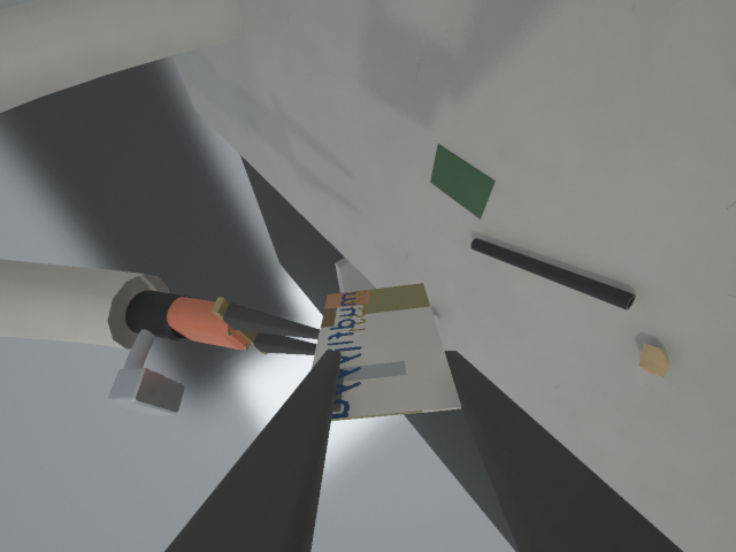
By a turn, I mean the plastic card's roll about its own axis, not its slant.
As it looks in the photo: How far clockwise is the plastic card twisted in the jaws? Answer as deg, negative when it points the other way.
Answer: -8
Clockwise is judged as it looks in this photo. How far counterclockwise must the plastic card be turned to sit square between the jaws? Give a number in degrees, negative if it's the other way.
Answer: -8
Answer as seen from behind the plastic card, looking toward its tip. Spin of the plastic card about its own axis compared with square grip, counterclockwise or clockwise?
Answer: Counterclockwise
